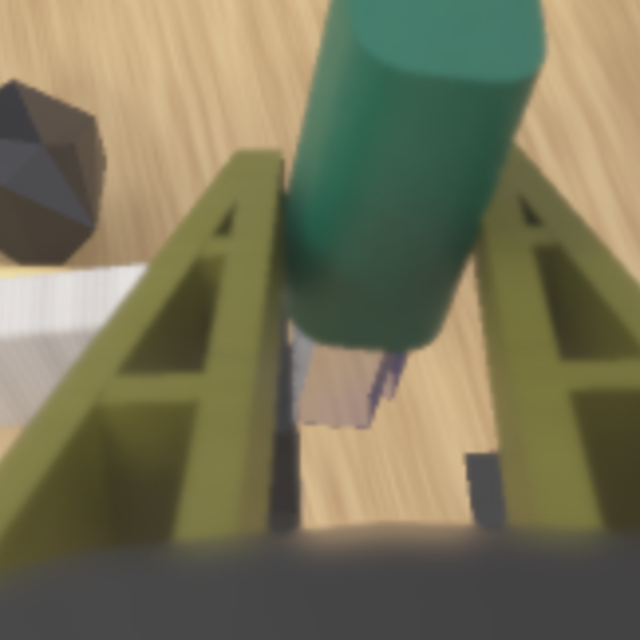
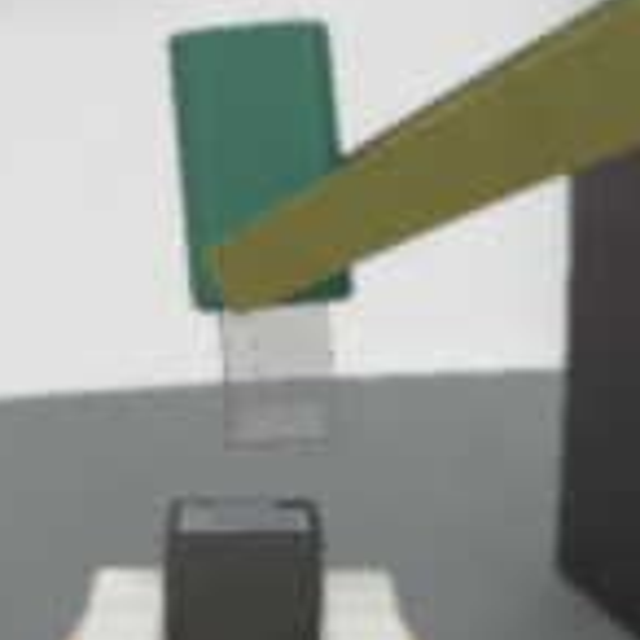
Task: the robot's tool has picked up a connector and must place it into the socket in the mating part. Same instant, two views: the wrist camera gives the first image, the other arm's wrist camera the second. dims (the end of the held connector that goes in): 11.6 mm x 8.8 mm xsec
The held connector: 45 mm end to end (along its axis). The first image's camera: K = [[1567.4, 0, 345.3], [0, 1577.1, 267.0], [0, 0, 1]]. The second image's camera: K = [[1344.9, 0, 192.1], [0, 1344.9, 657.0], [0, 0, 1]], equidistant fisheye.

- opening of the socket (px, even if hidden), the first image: (207, 364)
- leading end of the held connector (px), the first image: (329, 371)
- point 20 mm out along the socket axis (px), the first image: (183, 243)
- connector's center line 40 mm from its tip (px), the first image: (429, 37)
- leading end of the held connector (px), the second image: (285, 442)
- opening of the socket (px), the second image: (243, 519)
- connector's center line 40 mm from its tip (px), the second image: (252, 81)
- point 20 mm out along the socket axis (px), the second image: (245, 324)
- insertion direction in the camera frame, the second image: [0.00, 0.92, 0.39]
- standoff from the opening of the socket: 5.4 mm
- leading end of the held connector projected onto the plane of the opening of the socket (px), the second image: (284, 489)
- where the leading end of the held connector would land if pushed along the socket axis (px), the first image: (331, 400)
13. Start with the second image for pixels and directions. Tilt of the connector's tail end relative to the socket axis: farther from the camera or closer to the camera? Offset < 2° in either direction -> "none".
farther
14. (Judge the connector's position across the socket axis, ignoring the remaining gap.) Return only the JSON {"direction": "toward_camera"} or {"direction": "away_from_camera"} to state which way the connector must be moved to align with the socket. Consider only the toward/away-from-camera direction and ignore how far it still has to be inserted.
{"direction": "toward_camera"}
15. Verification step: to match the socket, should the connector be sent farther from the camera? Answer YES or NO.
NO
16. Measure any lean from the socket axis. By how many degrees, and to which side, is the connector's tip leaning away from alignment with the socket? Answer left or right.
6 degrees, right
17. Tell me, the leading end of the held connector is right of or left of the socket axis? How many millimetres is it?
right, 4.2 mm
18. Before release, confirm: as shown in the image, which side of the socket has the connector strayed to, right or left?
Right
